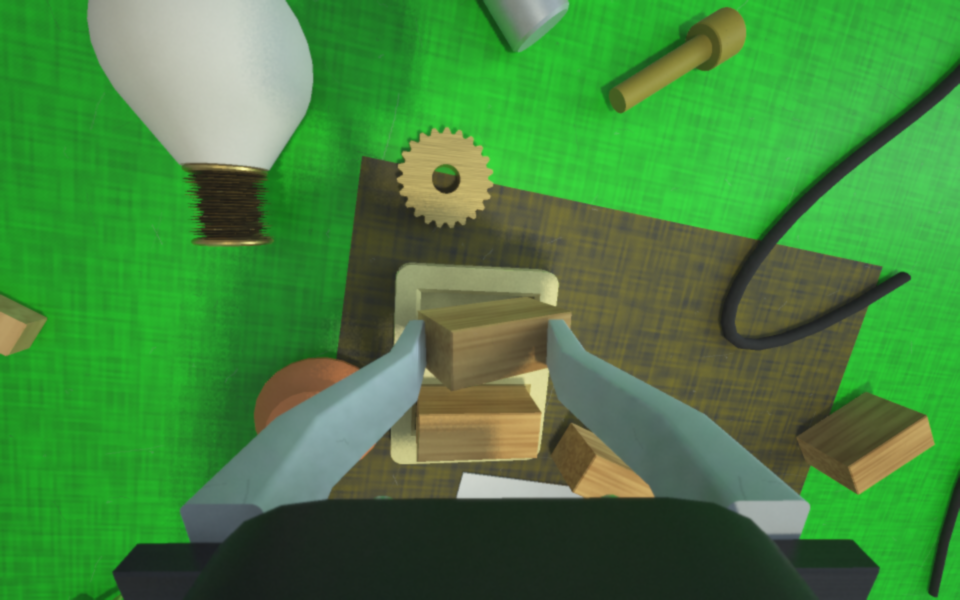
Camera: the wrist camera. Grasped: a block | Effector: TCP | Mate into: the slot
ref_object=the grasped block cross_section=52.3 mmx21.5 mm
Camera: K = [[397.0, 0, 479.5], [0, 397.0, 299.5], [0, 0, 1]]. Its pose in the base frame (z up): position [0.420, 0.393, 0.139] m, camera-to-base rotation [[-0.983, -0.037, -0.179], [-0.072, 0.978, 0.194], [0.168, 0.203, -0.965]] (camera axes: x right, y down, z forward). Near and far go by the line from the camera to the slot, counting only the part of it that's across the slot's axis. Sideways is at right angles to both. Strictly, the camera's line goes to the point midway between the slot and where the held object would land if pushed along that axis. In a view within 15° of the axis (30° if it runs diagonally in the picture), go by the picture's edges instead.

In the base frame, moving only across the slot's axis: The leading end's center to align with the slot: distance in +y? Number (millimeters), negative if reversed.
-1
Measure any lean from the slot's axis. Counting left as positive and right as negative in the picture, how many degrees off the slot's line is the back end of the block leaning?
-16°
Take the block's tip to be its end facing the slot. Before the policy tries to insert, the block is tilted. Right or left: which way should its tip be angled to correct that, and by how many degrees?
Right, 16 degrees
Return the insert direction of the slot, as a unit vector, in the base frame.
[0.00, 0.00, -1.00]
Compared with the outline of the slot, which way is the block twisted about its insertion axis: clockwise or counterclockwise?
It's twisted counterclockwise.
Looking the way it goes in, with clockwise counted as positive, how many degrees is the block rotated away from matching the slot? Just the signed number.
-4
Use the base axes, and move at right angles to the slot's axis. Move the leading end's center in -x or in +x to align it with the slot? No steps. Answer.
-x
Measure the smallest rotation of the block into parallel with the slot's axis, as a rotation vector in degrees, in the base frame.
[0, 20, 0]
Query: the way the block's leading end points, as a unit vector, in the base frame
[0.34, 0.00, -0.94]
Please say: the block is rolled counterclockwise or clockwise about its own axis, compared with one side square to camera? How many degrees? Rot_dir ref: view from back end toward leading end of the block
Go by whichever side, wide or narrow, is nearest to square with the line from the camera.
counterclockwise, 32 degrees
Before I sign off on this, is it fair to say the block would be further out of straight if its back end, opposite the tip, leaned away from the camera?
Yes
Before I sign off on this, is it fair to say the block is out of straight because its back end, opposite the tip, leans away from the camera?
Yes
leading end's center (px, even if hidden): (475, 327)
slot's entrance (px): (478, 319)
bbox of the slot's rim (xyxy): [419, 293, 535, 343]
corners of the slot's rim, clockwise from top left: (421, 293), (535, 297), (531, 343), (419, 341)
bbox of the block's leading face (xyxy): [418, 297, 524, 360]
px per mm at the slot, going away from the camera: 2.1
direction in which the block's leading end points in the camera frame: [-0.49, -0.20, 0.85]
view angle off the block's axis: 33 degrees
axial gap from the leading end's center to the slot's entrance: 12 mm
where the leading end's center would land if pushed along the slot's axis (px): (471, 320)
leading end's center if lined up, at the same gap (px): (482, 326)
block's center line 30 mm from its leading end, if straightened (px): (488, 349)
